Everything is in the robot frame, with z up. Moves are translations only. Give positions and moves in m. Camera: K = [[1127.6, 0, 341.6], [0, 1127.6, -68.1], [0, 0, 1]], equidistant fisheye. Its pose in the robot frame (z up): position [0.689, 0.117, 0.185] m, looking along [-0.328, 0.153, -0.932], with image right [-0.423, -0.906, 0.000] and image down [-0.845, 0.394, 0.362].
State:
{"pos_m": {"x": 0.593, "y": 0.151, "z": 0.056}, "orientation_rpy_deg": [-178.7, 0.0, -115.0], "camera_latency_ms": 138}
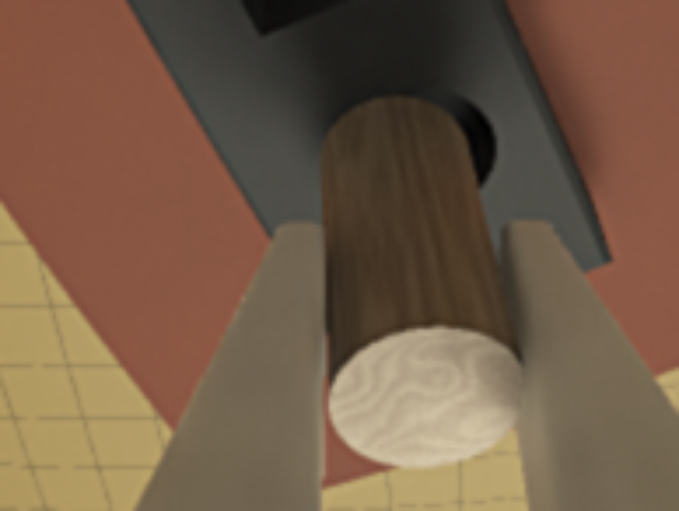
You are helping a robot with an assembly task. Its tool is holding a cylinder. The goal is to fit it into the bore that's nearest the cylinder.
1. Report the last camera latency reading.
138 ms
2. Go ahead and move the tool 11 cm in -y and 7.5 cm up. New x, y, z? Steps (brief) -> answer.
Now at {"x": 0.593, "y": 0.151, "z": 0.056}
Move by {"x": 0.000, "y": -0.110, "z": 0.075}
x: 0.593 + 0.000 = 0.593
y: 0.151 - 0.110 = 0.041
z: 0.056 + 0.075 = 0.131
So: {"x": 0.593, "y": 0.041, "z": 0.131}
